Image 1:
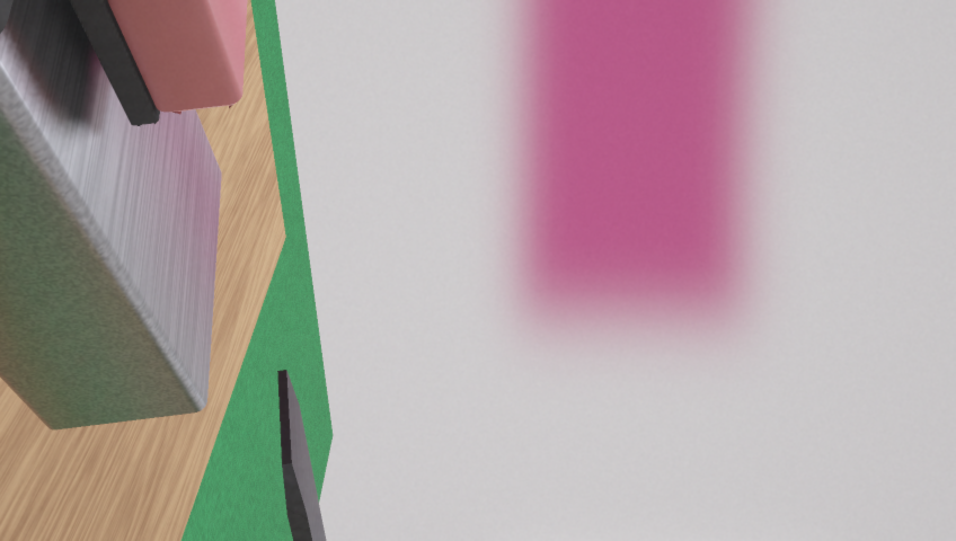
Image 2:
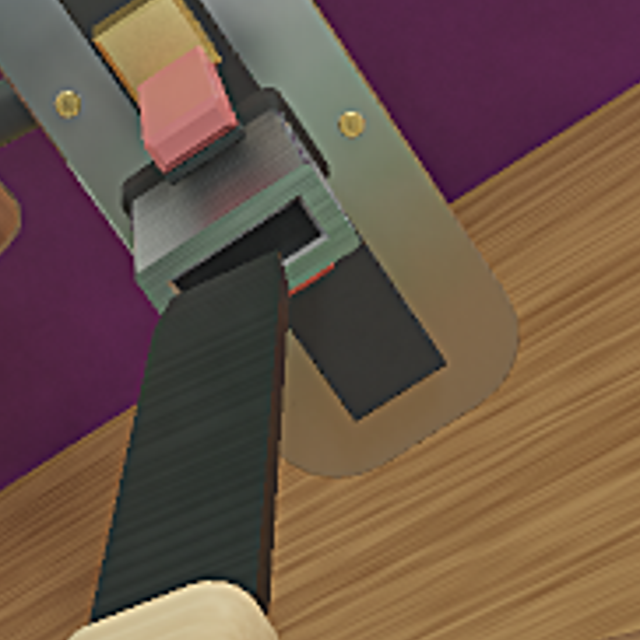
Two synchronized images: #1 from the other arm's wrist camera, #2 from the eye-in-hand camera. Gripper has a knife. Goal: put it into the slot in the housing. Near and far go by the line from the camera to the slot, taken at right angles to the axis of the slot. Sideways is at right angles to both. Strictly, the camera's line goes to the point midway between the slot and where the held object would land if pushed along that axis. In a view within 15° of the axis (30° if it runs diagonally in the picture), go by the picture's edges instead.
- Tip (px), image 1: [284, 414]
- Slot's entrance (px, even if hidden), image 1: [141, 286]
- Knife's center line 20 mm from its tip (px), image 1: [306, 514]
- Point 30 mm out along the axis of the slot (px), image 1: [227, 429]
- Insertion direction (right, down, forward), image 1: [-0.05, -0.58, -0.81]
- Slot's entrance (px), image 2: [247, 259]
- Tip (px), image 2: [225, 277]
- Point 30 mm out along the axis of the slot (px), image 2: [270, 333]
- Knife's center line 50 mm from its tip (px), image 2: [187, 539]
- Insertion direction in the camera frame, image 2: [-0.03, -0.25, 0.97]
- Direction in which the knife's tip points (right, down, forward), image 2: [0.11, -0.41, 0.90]
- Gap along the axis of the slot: 26.5 mm
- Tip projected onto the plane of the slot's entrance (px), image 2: [211, 218]
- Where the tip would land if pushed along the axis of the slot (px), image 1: [221, 284]
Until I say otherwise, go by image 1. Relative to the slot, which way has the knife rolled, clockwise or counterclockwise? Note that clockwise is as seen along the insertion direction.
Clockwise
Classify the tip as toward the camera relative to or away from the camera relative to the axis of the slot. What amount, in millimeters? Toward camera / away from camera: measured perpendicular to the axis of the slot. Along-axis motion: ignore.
Toward, 4.0 mm
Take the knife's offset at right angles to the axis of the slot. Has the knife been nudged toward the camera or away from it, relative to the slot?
Toward it
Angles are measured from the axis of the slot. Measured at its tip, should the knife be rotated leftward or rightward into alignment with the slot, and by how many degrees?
Leftward, 9°
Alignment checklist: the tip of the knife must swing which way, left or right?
left
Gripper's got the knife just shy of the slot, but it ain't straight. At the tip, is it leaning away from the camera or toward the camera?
Away
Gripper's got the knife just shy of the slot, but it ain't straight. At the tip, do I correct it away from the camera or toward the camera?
Toward
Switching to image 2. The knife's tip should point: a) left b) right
a
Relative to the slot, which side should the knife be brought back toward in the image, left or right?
Right
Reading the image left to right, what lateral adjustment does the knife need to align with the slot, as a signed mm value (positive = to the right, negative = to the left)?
+3.2 mm
